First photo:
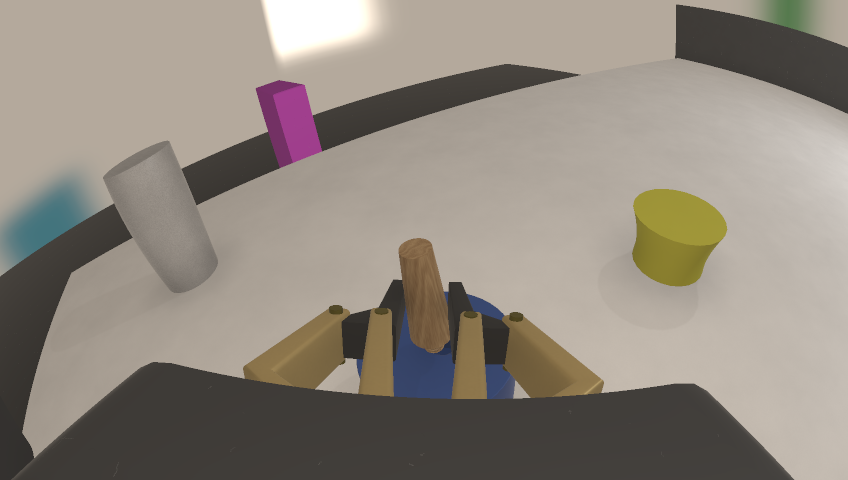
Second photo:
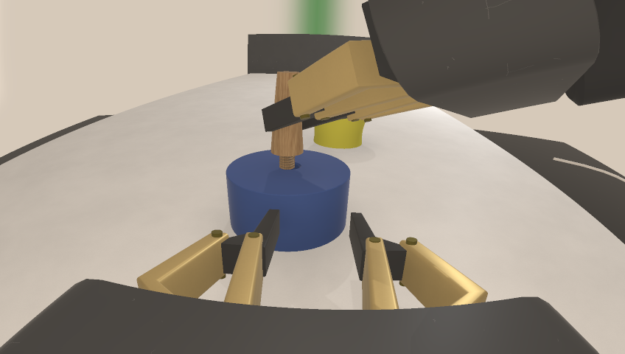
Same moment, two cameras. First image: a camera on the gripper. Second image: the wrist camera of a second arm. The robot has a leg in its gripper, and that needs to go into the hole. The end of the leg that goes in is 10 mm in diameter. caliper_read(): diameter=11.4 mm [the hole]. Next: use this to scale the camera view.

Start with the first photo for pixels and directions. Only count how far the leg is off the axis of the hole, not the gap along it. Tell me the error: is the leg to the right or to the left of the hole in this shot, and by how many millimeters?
To the left, 4.4 millimeters
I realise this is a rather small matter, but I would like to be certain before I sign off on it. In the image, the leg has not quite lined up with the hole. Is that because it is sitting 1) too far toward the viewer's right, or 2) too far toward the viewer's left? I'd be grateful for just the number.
2
